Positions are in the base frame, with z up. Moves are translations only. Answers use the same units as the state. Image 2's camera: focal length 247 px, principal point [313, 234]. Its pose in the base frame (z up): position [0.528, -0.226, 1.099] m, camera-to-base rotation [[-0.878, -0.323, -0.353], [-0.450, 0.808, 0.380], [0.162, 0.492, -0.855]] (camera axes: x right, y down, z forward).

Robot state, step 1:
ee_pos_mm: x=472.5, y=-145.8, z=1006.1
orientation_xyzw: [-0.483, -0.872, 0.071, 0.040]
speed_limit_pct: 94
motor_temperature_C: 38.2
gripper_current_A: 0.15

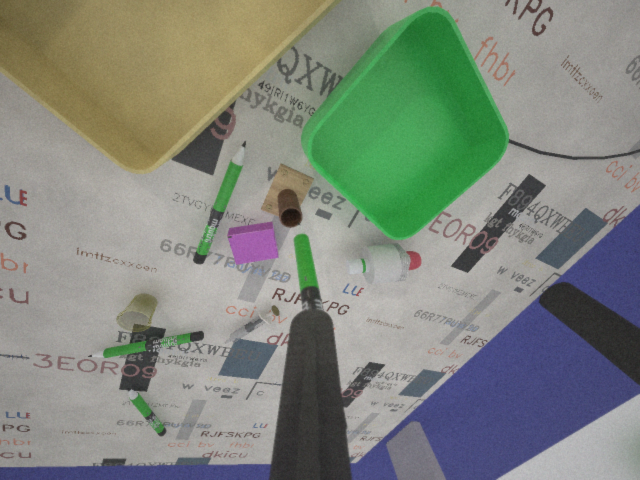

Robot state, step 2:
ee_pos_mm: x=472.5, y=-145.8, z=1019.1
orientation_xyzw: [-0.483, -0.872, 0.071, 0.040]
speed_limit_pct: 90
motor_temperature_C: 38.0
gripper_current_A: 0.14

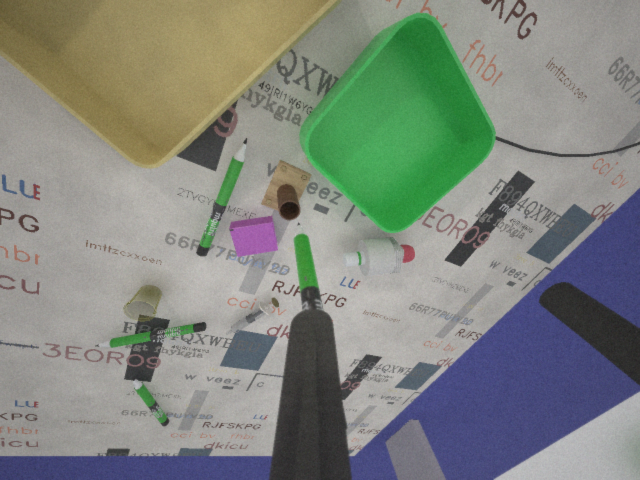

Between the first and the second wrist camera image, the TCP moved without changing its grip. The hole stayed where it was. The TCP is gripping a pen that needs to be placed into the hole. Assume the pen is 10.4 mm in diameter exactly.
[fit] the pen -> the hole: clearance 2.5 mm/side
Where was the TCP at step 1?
x=472.5, y=-145.8, z=1006.1
